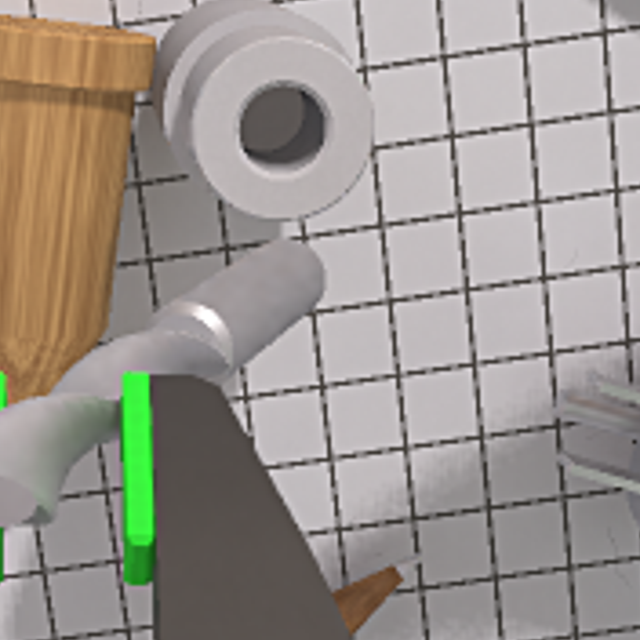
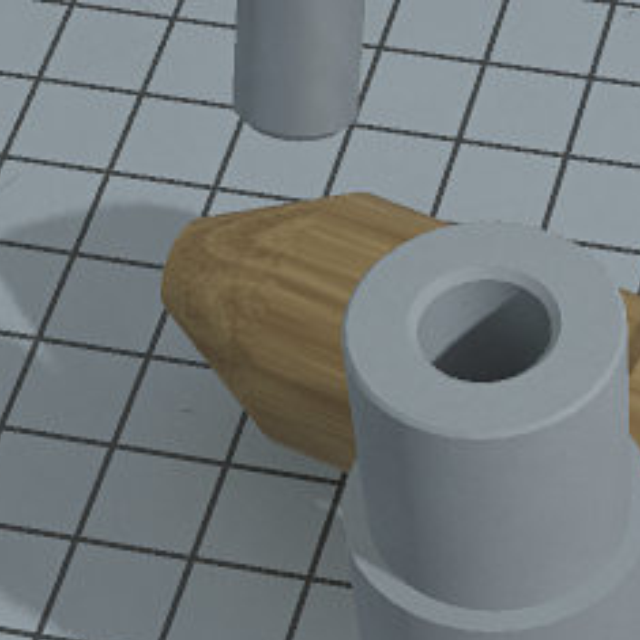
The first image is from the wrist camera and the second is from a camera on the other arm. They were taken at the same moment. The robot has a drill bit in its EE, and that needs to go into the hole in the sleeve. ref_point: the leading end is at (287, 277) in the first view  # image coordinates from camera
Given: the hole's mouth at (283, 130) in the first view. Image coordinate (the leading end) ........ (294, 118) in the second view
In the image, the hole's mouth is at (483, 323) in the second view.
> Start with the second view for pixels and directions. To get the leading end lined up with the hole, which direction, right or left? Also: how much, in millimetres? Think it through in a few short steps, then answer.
Leading end at (294, 118), hole at (483, 323)
Gap along the axis ≈ 15.8 mm
Pushed straight in, it lands at (316, 266)
Its miss has a component of 159.8 px left
Scale that way ≈ 13.21 px/mm
Offset = 159.8 / 13.21 = 12.1 mm
Final answer: 12.1 mm right
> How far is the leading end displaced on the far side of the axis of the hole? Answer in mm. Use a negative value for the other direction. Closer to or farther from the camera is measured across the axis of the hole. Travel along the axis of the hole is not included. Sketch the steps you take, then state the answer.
Leading end at (294, 118), hole at (483, 323)
Gap along the axis ≈ 15.8 mm
Pushed straight in, it lands at (316, 266)
Its miss has a component of 75.0 px away from the camera
Scale that way ≈ 9.94 px/mm
Offset = 75.0 / 9.94 = 7.5 mm
Final answer: 7.5
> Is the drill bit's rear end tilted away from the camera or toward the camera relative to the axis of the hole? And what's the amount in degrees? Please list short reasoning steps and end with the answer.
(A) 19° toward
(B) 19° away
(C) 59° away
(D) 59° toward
If it were straight, the drill bit would be seen about 45° from end-on
It's seen about 64° from end-on
Its rear end leans 64 - 45 = 19° away from the camera, so its leading end points toward the camera
Final answer: B
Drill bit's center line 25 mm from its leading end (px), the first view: (224, 322)
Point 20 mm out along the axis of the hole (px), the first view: (305, 152)
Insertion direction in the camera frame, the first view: [0.01, -0.25, 0.97]
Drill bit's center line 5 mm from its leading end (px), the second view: (298, 54)
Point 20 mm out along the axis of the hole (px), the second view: (468, 134)
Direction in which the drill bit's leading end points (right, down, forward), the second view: [-0.11, 0.79, 0.61]
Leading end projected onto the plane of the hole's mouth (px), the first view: (272, 251)
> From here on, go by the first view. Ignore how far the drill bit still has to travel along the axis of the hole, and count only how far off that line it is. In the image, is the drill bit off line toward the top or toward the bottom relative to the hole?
Toward the bottom
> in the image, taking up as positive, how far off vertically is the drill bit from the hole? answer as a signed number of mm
-14.2 mm
